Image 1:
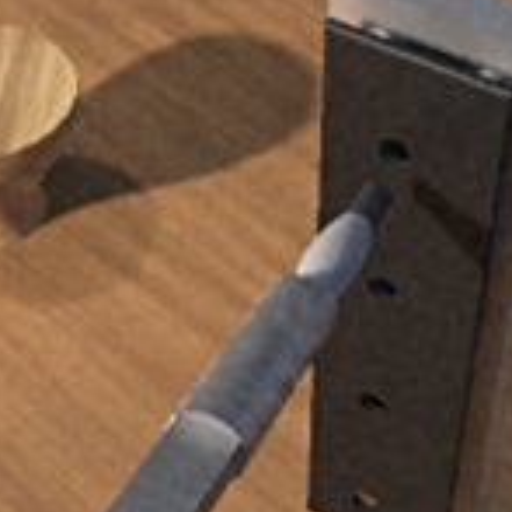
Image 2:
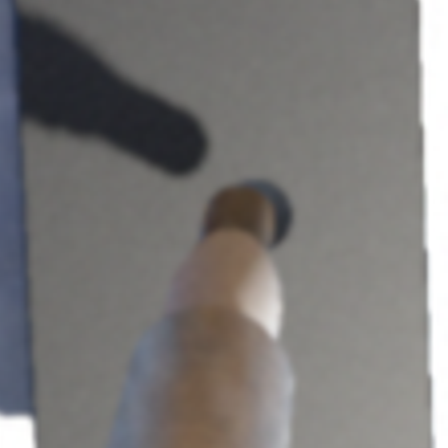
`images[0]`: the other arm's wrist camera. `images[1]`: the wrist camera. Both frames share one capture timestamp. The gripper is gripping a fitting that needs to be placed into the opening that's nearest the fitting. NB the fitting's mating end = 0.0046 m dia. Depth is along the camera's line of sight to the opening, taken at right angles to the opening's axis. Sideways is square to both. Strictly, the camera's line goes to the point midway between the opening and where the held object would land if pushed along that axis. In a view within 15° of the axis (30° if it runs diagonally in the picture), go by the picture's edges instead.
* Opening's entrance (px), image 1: (394, 153)
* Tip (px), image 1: (378, 195)
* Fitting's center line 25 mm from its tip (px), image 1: (309, 295)
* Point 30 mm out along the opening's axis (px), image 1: (285, 289)
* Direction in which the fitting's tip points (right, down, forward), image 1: [0.29, -0.51, 0.81]
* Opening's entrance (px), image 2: (255, 215)
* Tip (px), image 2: (238, 216)
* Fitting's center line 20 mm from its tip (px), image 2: (218, 332)
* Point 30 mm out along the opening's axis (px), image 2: (287, 301)
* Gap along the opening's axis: 7 mm
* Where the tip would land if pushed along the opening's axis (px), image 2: (232, 198)
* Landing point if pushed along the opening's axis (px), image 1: (402, 163)
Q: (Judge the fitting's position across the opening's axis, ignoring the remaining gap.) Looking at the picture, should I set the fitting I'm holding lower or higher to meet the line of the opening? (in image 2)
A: lower
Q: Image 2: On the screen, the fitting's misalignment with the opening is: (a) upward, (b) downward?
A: (a) upward
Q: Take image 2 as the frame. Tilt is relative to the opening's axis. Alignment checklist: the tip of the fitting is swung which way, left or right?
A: right
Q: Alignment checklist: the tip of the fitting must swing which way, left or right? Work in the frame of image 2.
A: left
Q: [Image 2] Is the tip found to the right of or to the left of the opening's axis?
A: Left
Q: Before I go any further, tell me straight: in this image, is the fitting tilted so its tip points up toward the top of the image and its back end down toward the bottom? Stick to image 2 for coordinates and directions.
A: Yes
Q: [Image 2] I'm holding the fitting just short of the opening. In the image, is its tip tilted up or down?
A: Up
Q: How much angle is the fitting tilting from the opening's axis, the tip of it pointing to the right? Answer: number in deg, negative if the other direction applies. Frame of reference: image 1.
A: -2
